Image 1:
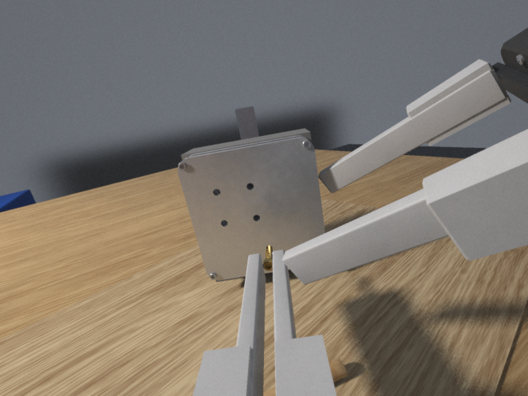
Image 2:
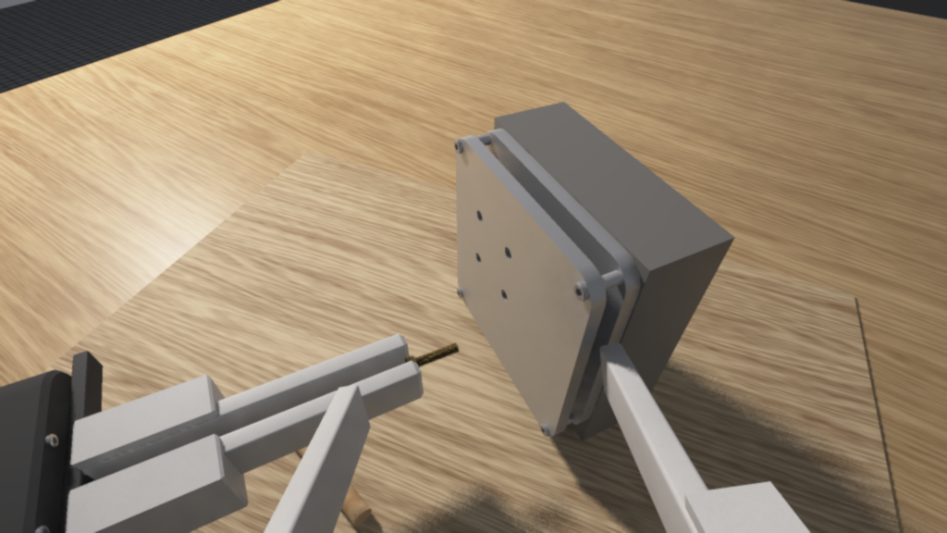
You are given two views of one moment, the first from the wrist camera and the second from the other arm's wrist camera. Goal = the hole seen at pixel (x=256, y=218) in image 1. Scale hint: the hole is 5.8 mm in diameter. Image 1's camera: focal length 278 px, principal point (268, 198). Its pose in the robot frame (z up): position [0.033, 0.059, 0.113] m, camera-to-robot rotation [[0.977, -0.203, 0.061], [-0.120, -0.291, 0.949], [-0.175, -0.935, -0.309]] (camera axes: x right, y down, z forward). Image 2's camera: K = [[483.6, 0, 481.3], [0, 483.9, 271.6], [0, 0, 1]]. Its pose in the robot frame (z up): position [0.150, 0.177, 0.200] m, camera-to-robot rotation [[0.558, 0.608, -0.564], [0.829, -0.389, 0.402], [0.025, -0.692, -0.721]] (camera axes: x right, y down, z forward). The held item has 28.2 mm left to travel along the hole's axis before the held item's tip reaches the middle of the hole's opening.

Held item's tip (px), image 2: (457, 347)
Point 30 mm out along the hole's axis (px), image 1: (254, 233)
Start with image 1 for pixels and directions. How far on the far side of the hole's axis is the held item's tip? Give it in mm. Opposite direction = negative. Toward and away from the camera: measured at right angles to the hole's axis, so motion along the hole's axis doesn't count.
11.8
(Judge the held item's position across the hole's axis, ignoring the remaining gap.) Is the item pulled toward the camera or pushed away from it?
pushed
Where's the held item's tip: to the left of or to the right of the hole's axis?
Right
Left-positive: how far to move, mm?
11.3 mm
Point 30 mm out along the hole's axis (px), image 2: (445, 316)
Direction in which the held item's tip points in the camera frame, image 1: [0.01, -0.32, 0.95]
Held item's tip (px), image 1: (269, 248)
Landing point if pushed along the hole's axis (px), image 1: (269, 231)
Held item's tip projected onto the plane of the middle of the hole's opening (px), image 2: (510, 326)
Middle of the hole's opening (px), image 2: (504, 295)
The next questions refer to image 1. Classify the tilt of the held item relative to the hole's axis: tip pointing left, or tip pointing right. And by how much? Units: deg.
0°
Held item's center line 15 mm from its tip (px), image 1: (269, 258)
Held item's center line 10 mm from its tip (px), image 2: (437, 355)
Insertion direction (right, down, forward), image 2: [0.89, -0.31, 0.33]
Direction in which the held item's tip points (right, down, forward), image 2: [0.90, -0.30, 0.32]
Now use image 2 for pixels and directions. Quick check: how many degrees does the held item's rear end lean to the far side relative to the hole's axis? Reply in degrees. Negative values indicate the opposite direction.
0
